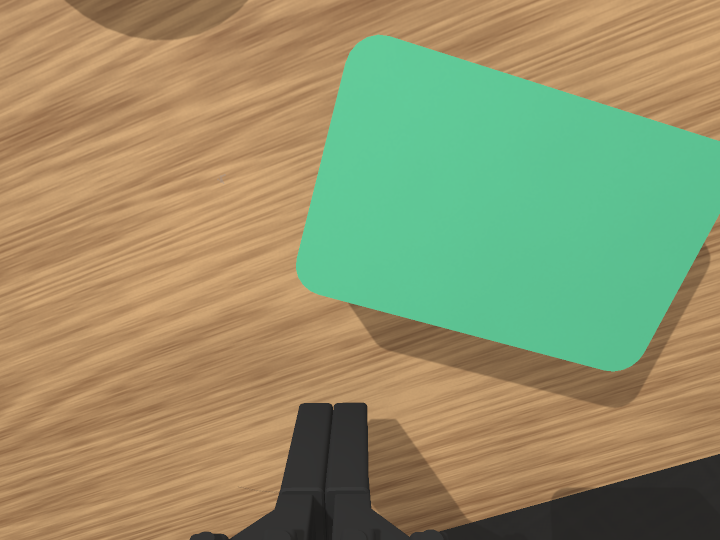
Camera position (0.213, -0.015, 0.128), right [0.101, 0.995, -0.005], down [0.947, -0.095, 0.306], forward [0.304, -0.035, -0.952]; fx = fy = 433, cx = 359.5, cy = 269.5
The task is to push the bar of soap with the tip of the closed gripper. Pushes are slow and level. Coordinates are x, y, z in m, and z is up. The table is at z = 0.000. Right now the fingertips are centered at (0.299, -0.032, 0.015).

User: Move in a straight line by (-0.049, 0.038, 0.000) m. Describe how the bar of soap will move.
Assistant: It slides along with almost no turn.

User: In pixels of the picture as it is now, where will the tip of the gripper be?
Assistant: (451, 267)

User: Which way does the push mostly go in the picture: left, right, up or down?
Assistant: up

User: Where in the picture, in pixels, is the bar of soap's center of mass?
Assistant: (493, 212)
